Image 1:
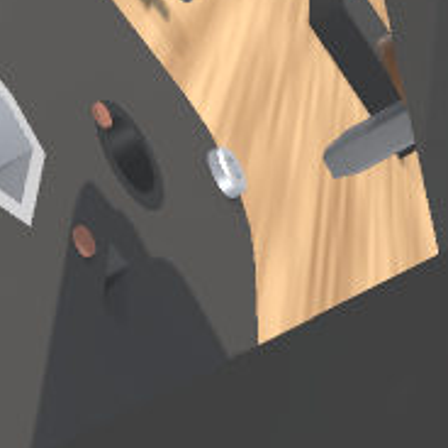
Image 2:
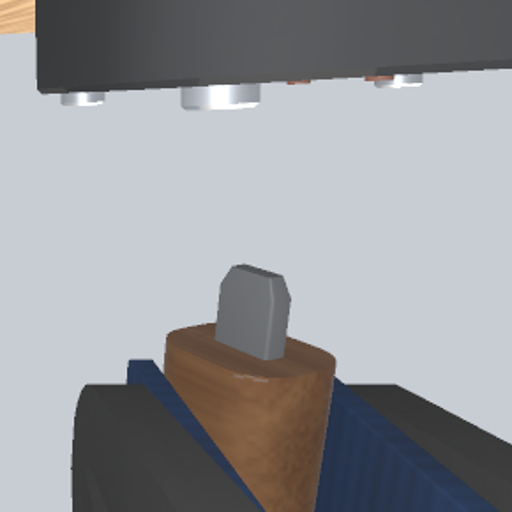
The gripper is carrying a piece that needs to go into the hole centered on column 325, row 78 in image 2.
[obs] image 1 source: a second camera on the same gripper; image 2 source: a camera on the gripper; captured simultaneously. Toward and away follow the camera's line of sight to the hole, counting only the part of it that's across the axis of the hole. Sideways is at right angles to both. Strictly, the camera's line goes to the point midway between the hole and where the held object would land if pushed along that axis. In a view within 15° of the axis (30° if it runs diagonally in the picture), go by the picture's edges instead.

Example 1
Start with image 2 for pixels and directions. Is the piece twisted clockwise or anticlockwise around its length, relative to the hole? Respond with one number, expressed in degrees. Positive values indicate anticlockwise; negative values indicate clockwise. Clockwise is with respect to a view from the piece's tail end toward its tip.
-26
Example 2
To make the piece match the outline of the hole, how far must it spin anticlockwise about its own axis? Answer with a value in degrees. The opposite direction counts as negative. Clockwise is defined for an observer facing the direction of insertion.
26
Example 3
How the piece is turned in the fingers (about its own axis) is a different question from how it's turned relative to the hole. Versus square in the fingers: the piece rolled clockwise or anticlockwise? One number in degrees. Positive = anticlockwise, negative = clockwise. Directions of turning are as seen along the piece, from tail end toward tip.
-26
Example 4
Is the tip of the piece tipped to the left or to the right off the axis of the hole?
right
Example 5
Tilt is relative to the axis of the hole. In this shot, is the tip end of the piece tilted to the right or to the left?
It's tilted to the right.
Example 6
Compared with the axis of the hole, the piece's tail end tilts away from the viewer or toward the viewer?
away
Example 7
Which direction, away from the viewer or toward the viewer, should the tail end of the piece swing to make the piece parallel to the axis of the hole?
toward
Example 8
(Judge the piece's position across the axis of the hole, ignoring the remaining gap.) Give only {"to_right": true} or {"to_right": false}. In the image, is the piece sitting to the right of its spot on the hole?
{"to_right": false}
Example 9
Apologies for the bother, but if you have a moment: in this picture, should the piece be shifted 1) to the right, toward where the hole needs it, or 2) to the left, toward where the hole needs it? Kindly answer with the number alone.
1
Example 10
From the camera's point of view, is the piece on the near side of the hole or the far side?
The far side.
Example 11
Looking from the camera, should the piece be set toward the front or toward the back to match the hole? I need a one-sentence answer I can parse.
It should be set toward the front.
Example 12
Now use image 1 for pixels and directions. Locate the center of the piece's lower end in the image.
(330, 163)
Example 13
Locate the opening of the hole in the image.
(117, 285)
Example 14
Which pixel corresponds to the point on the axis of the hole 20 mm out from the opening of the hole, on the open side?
(378, 147)
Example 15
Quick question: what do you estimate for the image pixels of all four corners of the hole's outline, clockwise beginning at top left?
(109, 241), (130, 266), (124, 331), (102, 305)
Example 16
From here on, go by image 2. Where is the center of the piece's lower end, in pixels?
(257, 270)
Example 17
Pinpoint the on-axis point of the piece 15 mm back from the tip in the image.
(238, 434)
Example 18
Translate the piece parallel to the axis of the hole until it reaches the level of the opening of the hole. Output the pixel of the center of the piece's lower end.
(263, 81)
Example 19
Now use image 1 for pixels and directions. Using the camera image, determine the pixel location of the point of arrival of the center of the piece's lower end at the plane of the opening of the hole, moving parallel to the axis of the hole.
(143, 262)
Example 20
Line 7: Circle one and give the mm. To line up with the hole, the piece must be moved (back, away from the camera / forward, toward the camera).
Forward, toward the camera, 5.8 mm
